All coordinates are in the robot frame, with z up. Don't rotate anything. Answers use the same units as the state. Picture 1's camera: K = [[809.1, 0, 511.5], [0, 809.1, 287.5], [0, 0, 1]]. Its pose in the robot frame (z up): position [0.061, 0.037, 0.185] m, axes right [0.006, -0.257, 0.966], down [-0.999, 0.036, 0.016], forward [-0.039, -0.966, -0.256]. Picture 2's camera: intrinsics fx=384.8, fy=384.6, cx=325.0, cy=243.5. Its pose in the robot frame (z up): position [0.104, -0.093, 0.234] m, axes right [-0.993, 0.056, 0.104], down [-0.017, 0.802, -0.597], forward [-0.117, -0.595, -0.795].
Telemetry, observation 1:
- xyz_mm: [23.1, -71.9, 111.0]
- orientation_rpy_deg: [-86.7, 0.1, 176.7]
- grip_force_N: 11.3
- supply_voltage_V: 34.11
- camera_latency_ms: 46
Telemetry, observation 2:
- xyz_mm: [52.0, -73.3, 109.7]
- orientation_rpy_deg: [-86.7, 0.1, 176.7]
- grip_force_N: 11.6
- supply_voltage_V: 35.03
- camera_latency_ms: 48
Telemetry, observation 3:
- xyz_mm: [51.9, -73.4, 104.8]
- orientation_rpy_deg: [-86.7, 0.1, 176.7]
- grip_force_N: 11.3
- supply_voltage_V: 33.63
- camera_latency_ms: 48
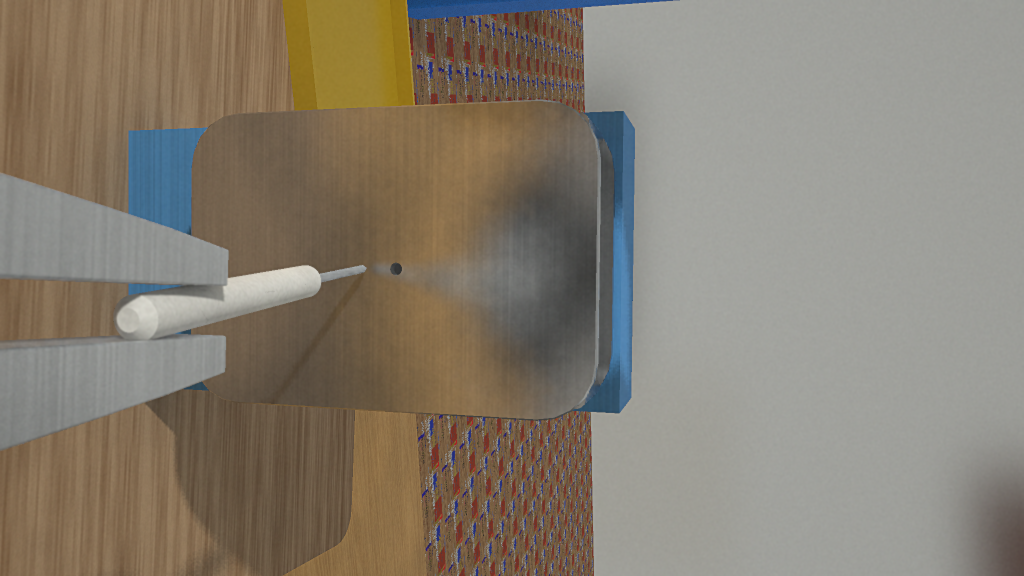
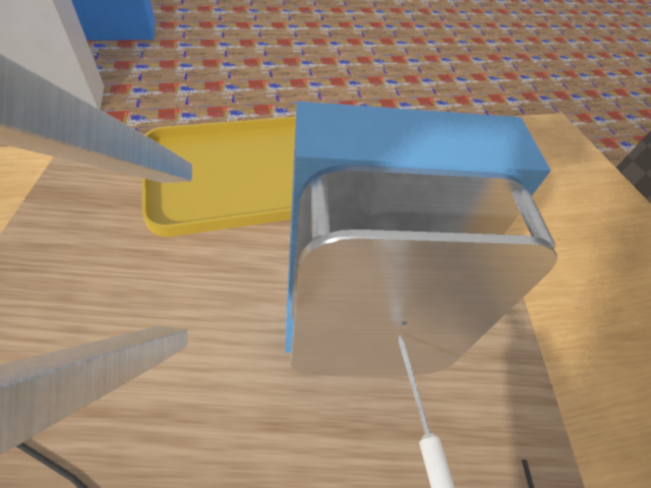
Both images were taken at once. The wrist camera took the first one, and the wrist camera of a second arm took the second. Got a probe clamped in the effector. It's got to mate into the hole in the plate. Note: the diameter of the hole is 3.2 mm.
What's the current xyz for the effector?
[51.9, -73.4, 104.8]

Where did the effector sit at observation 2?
[52.0, -73.3, 109.7]

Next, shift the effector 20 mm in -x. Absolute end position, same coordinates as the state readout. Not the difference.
[31.9, -73.4, 104.8]
